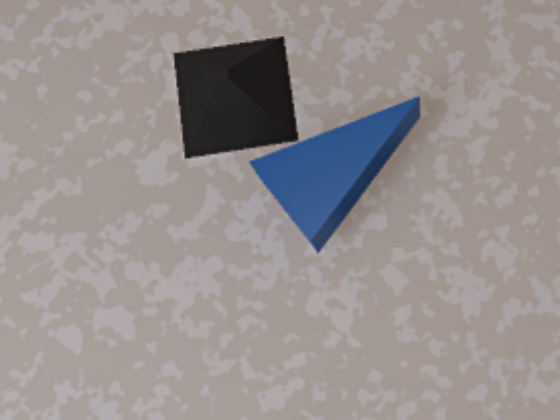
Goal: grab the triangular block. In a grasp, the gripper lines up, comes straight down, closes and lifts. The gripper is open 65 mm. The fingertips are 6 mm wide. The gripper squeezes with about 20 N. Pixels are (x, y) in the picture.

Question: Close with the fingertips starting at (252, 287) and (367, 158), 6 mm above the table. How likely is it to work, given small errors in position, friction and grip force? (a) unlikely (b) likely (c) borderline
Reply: a
